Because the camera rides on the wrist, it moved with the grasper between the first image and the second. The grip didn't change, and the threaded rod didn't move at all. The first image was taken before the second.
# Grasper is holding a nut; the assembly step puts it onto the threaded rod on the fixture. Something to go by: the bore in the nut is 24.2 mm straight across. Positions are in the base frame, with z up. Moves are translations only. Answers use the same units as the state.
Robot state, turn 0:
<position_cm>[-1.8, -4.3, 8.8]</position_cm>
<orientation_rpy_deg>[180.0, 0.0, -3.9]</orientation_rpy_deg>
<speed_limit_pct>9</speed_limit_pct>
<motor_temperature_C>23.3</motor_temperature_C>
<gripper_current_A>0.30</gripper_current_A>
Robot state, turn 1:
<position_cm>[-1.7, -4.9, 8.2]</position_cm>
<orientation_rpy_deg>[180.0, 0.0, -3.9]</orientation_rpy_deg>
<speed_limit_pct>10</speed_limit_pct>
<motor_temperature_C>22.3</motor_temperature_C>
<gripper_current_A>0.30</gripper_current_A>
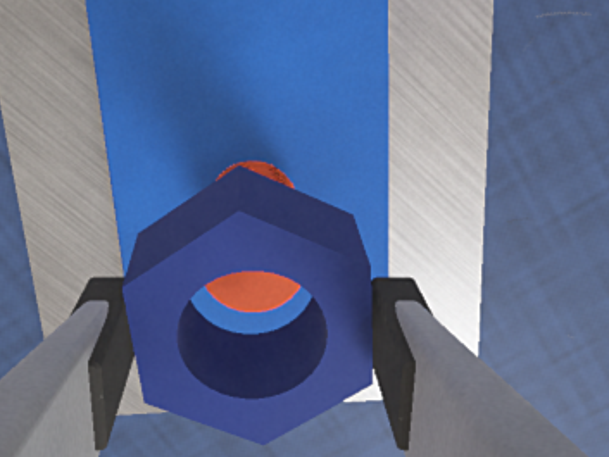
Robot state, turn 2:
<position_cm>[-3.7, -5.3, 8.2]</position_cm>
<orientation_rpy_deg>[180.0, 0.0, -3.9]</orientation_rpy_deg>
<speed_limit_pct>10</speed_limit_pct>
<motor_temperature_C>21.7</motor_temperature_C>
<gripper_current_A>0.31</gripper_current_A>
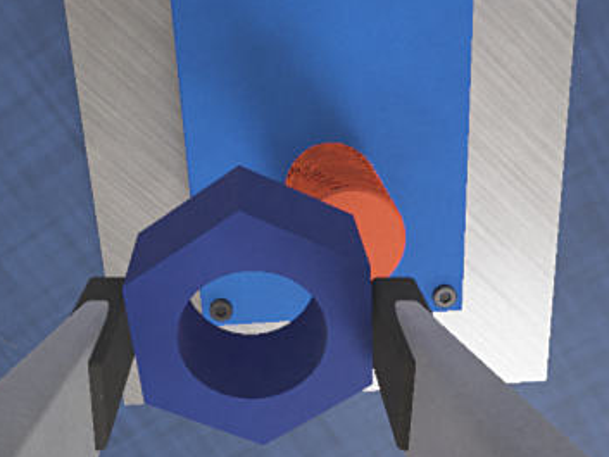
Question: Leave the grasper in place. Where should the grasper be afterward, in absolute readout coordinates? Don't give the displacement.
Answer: [-3.7, -5.3, 8.2]
